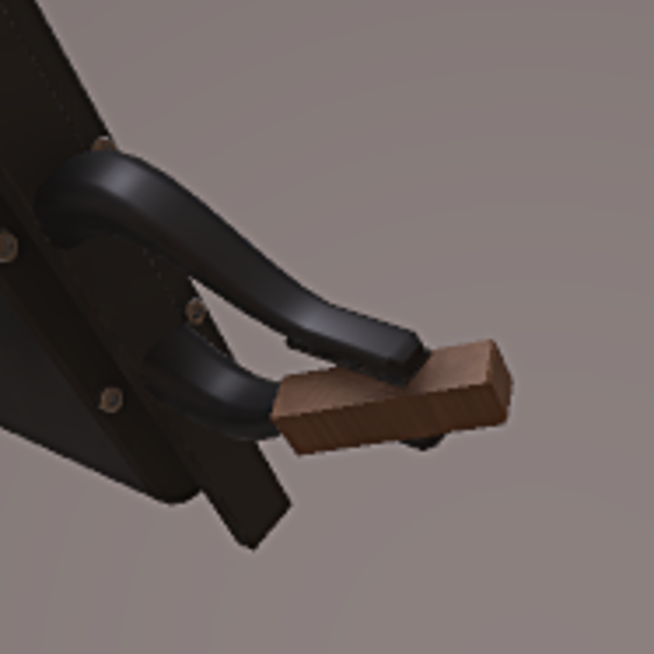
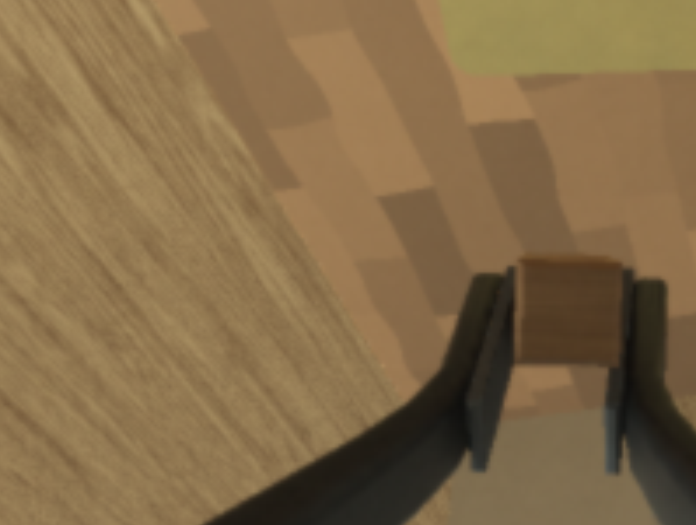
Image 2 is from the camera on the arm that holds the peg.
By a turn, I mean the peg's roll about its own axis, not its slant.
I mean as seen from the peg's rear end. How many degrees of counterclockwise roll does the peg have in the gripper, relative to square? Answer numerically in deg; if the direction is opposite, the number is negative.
0
